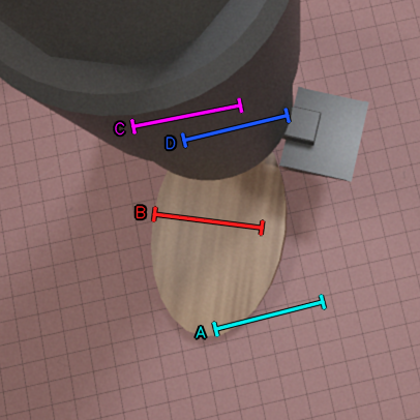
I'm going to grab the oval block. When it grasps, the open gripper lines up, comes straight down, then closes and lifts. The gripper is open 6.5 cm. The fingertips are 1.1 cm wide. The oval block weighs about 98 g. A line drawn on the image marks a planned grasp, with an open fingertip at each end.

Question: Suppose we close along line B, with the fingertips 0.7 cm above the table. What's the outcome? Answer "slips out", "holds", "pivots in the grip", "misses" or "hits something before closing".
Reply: hits something before closing
